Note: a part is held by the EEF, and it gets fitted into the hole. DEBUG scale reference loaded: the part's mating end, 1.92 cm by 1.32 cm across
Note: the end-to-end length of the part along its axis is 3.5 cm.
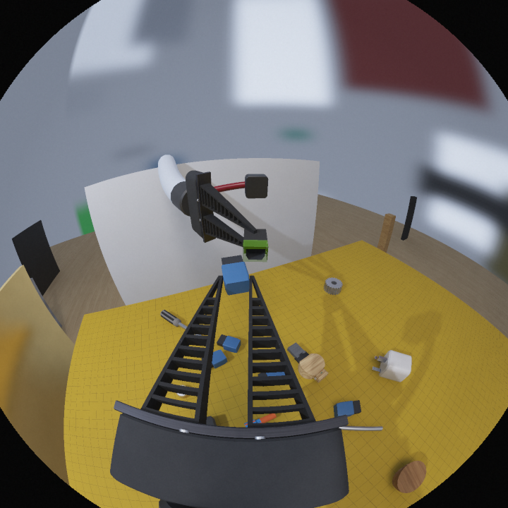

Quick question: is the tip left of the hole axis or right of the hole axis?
left
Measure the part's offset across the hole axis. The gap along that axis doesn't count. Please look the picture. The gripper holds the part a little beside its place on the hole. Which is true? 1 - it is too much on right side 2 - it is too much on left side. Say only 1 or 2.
2
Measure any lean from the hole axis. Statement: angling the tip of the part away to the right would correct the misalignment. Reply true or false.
true
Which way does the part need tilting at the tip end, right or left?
Right
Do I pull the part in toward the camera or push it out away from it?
Pull it in toward the camera, 1.9 mm.
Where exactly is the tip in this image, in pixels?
[231, 261]
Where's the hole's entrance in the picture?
[255, 254]
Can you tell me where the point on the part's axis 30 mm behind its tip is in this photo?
[237, 283]
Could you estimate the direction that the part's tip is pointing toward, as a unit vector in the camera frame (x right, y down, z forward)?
[-0.24, -0.59, 0.77]
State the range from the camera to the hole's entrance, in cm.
18.6 cm
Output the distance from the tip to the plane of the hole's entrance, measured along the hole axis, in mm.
11.2 mm
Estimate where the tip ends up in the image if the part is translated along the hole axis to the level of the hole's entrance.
[232, 254]
